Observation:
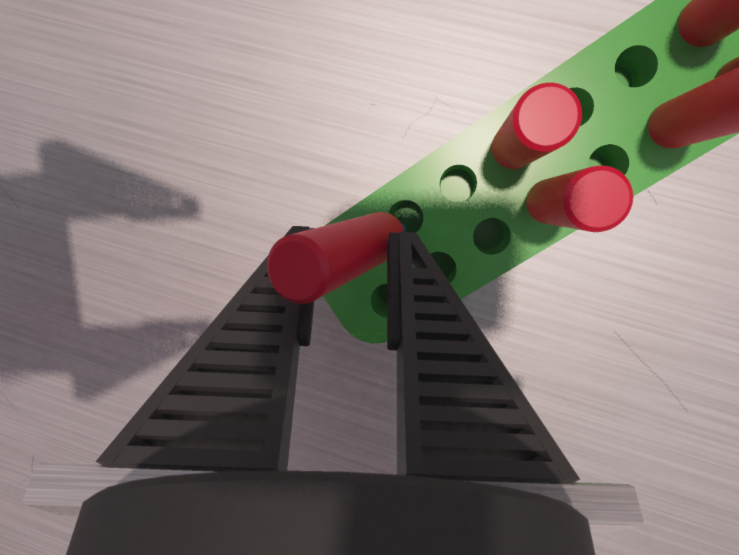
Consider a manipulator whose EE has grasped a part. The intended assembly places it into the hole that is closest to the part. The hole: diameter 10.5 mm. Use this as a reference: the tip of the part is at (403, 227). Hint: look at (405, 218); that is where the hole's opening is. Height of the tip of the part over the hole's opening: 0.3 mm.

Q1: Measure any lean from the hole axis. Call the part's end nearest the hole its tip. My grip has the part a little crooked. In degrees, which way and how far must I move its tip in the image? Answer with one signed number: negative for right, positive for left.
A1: 11°

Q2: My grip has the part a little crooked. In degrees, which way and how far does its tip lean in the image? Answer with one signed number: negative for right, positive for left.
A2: -11°

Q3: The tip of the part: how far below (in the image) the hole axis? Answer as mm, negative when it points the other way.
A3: 3

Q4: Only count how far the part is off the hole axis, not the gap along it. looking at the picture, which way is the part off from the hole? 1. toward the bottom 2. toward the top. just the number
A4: 1

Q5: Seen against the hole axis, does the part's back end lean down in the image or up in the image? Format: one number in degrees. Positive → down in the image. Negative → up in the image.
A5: 4

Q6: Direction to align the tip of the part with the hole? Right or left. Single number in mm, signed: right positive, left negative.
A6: 1

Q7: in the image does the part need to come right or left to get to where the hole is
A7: right
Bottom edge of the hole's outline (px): (405, 236)
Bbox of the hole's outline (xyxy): [387, 199, 423, 236]
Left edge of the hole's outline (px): (387, 218)
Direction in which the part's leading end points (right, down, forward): [0.35, -0.21, 0.91]
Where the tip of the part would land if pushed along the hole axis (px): (403, 227)
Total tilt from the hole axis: 12°
